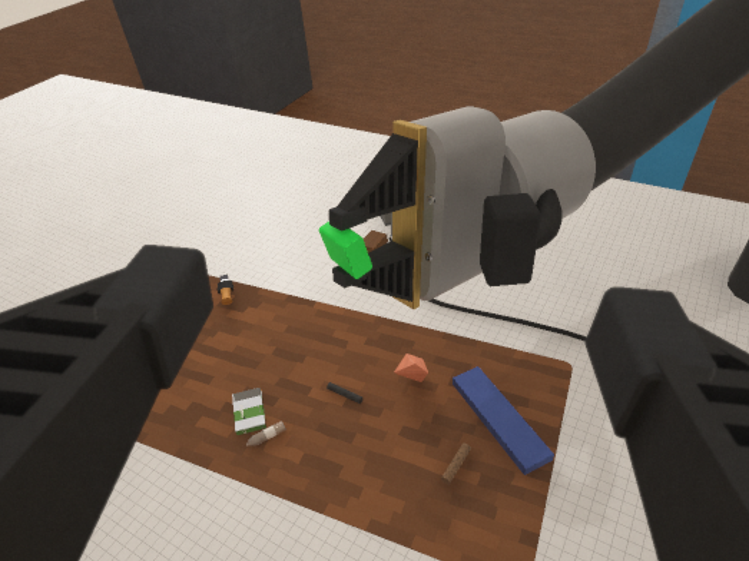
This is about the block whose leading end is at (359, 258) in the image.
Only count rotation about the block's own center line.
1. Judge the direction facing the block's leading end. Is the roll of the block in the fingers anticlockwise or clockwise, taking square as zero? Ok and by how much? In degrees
Anticlockwise, 19.1°
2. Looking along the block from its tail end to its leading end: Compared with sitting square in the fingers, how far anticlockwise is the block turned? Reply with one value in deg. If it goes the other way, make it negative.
-19.1
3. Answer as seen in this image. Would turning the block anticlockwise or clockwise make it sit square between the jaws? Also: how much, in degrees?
Clockwise, 19.1°
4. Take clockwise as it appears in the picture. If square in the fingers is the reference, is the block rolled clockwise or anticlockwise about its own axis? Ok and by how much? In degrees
Anticlockwise, 19.1°
